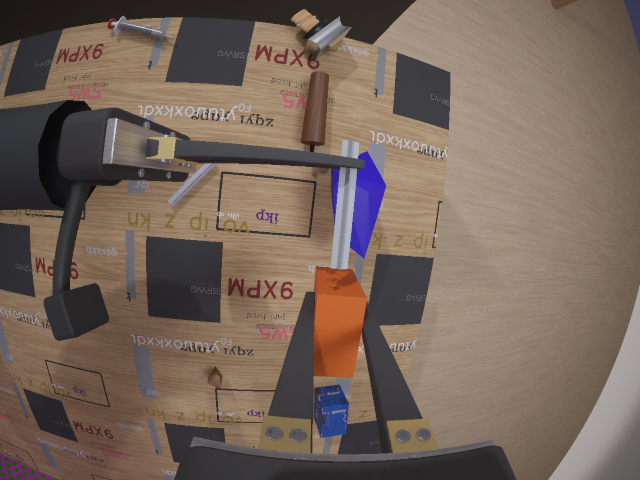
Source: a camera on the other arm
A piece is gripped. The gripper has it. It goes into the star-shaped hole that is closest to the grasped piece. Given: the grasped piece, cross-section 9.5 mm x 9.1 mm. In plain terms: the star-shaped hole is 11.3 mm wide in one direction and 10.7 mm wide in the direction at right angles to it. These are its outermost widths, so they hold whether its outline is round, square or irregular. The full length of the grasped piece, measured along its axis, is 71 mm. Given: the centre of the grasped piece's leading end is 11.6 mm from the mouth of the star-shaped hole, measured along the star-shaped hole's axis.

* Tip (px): [338, 268]
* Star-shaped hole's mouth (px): [334, 287]
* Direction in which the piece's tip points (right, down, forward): [-0.09, 0.99, 0.11]
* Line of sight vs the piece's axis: 79°
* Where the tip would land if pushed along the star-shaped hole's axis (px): [335, 288]
